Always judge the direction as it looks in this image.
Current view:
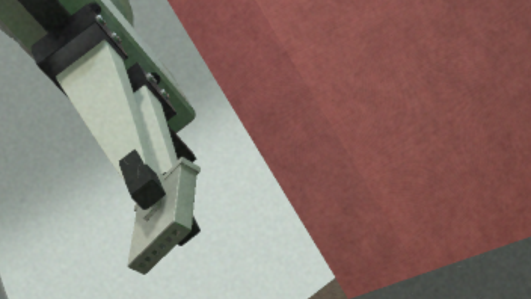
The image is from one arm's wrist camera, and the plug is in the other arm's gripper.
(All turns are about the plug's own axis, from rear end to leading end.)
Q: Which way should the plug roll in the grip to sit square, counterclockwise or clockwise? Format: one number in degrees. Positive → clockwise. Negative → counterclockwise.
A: 20
